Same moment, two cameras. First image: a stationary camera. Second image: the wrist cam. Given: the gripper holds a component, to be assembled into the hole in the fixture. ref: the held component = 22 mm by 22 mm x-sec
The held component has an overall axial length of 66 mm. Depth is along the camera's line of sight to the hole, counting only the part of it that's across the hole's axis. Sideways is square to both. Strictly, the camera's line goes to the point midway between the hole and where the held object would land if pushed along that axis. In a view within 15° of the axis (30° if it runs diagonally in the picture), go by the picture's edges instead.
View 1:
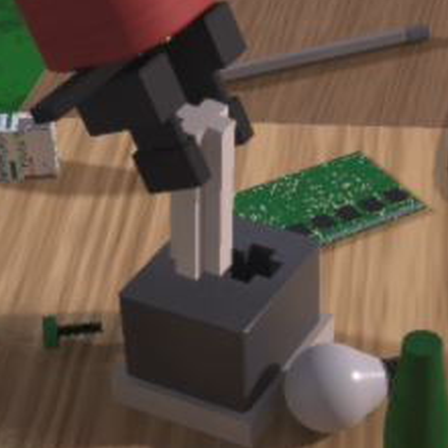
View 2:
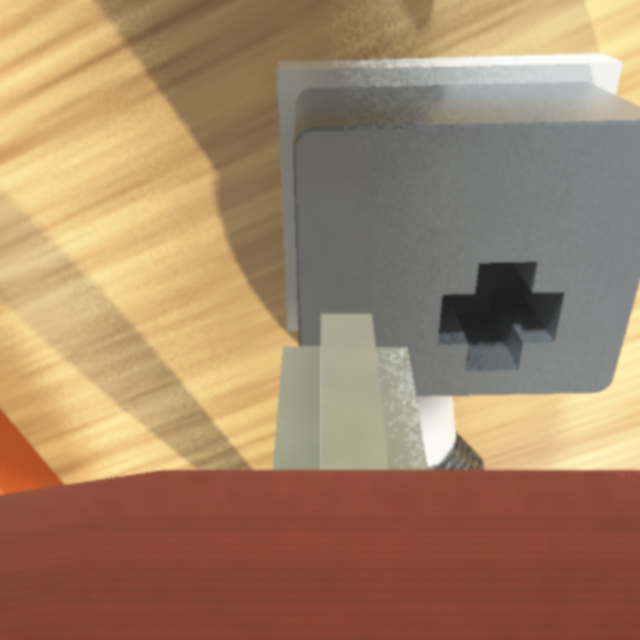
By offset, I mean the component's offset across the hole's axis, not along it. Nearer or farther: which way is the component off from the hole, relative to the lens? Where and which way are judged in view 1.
Nearer
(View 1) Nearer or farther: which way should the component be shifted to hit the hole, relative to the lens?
Farther
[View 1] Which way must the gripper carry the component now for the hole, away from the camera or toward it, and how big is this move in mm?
Away from the camera, 28 mm.
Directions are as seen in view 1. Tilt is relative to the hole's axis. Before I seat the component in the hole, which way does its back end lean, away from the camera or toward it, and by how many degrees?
Toward the camera, by 3 degrees.
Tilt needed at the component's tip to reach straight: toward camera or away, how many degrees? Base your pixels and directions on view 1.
Toward, 3°
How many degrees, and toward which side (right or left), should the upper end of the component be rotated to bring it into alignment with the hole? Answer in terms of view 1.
3° to the left
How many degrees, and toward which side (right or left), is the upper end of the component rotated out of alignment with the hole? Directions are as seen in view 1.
3° to the right
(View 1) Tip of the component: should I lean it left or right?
Right.
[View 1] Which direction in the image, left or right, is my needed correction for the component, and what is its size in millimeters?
Right, 19 mm
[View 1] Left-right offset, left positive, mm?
19 mm
